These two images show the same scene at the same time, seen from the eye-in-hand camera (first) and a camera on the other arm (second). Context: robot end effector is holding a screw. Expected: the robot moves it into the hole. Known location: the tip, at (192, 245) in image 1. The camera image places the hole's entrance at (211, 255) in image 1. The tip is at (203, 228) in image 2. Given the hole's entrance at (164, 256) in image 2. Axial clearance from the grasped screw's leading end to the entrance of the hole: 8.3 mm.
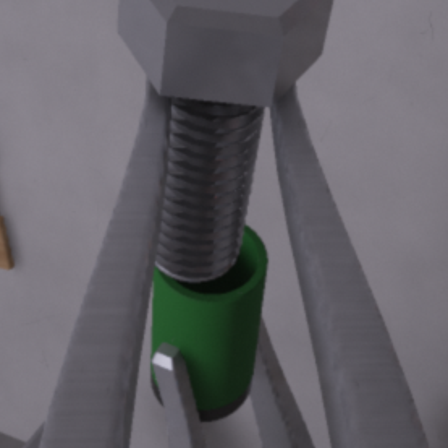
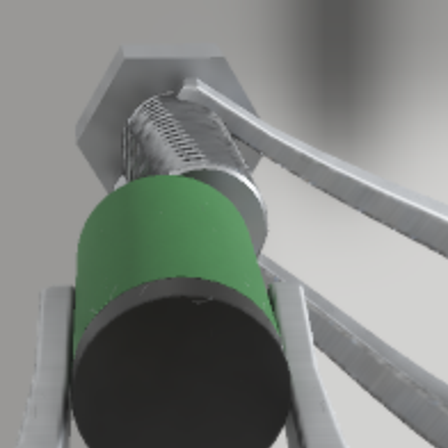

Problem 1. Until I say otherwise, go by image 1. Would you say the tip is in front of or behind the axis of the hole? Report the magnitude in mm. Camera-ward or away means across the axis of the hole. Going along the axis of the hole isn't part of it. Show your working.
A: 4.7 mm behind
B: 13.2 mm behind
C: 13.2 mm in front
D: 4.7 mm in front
Image 1: tip at (192, 245), hole at (211, 255)
Image 2: tip at (203, 228), hole at (164, 256)
Let g be the gap along the axis, d the offset away from image 1's camera, and s the offset to the right in image 1
s ≈ -4.1 mm
In image 1 it looks 1.8 mm out along the axis: 0.65 g + 0.76 d + 0.01 s = 1.8
In image 2 it looks 6.2 mm across the axis (right is positive): -0.8 d - 0.6 s = 6.2
Solving: g = 8.3 mm, d = -4.7 mm
Final answer: D

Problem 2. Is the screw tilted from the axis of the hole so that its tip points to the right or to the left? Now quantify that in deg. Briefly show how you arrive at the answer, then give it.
Tip at (192, 245)
50 mm back along its center line: (218, 53)
If it were straight, that would be at (204, 52)
The difference has a component of 14.4 px to the right
At about 5.7 px/mm, that's 14.4 / 5.7 = 2.5 mm
Its tail end leans asin(2.5 / 50) = 3° that way, so its tip points to the left
Final answer: 3° left
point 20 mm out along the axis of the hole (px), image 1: (216, 189)
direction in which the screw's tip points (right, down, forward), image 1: [-0.13, 0.81, 0.57]
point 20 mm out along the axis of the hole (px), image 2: (158, 210)
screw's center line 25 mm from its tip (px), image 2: (188, 182)
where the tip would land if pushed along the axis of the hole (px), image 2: (208, 248)
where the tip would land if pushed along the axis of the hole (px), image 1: (190, 272)

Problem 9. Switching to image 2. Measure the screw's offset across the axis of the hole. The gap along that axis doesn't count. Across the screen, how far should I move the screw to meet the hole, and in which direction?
6.2 mm to the left
